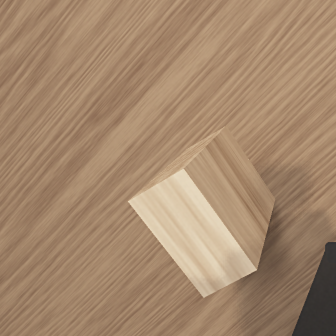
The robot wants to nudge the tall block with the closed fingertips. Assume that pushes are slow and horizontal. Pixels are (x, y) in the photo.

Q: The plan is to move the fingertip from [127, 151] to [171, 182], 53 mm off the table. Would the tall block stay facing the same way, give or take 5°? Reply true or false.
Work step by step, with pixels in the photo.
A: In the photo, it goes mostly right.
The center of mass is at [216, 200]. Projected to the push's height, it's at [210, 210].
The push's line passes through the center of mass.
Pushing right, through the center of mass, slides it with almost no turn.
Answer: true
